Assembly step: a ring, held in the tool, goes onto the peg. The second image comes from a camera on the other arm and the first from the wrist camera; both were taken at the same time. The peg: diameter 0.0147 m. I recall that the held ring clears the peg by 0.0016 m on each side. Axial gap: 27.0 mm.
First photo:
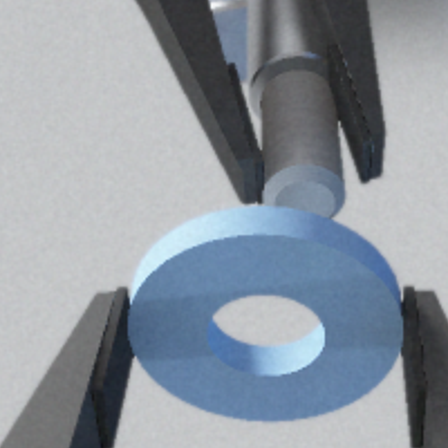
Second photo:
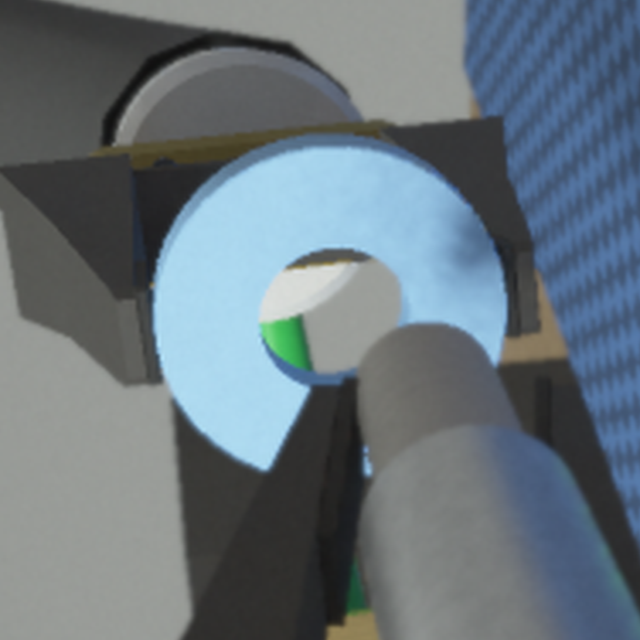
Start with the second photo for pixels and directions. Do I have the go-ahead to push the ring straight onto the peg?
Not yet. Tilt the ring's tail end 3 degrees right, pivoting on its leading end. Shift the ring 7.4 mm right and 1.8 mm to the near side. Then guide it straight on.
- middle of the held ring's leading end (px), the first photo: (267, 307)
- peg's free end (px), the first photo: (304, 204)
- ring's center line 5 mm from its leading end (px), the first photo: (266, 331)
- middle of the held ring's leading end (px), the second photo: (336, 320)
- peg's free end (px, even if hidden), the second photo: (422, 380)
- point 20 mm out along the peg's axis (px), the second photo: (399, 311)
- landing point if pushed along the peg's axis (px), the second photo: (357, 414)
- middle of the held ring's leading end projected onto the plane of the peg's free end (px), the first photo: (264, 193)
